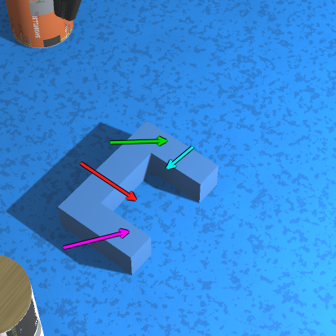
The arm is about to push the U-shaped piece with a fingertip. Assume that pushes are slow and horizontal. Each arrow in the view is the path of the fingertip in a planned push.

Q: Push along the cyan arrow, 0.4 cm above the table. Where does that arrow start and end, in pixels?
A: From [192, 147] to [167, 167]

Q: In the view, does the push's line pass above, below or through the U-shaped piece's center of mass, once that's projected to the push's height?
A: Through it

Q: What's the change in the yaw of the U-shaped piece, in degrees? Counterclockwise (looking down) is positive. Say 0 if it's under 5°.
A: 0
